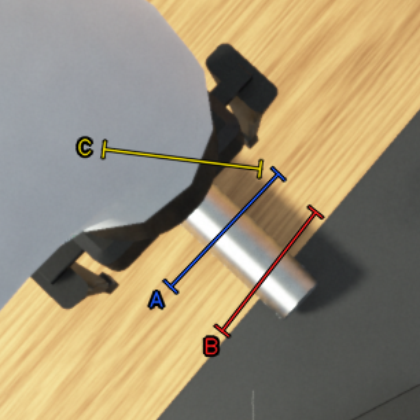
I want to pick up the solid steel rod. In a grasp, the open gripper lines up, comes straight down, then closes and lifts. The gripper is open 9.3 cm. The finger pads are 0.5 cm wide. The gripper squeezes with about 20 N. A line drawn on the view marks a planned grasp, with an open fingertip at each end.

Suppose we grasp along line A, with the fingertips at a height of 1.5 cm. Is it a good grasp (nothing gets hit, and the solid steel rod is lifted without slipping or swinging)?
Yes
